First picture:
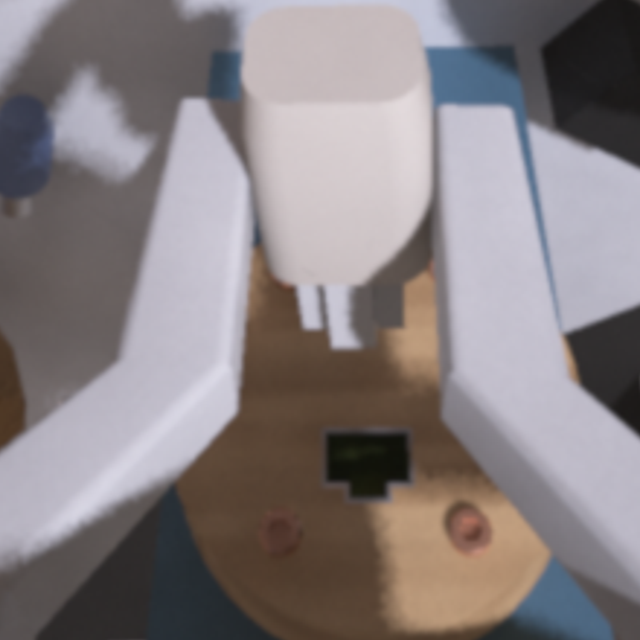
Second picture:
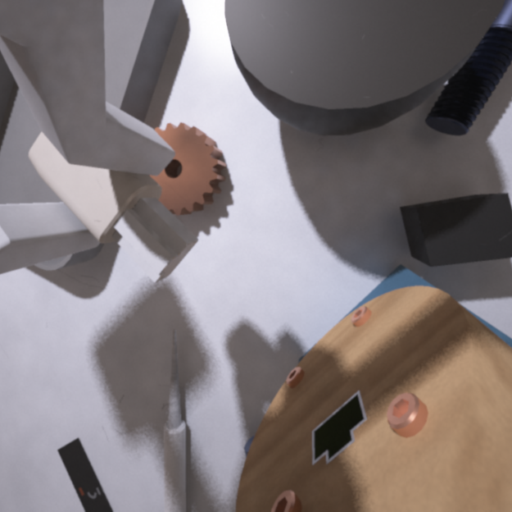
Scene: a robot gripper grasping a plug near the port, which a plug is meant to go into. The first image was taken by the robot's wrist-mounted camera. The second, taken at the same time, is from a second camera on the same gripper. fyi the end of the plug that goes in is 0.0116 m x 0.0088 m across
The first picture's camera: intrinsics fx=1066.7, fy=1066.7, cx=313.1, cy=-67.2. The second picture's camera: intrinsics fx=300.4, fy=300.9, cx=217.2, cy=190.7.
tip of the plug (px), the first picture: (354, 303)
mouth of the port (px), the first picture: (367, 456)
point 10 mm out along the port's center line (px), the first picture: (366, 427)
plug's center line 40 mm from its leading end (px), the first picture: (334, 84)
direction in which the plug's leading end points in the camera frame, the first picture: [0.07, 0.74, 0.67]
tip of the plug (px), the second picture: (178, 261)
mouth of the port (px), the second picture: (337, 426)
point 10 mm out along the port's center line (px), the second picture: (296, 382)
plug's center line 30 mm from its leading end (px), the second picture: (93, 175)
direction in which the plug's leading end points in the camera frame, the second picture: [0.72, 0.65, -0.24]
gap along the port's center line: 43.4 mm
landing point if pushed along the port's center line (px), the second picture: (333, 428)
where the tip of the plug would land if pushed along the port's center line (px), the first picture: (360, 455)
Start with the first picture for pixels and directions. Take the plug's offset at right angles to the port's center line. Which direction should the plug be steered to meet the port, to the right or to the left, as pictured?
It should be steered to the right.
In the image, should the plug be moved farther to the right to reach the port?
Yes
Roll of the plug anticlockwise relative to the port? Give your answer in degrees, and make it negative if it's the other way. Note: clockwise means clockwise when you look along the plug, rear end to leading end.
-1
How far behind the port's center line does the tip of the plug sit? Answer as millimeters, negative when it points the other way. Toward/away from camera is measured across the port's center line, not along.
+0.2
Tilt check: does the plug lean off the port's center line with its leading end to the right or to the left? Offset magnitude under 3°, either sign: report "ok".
ok
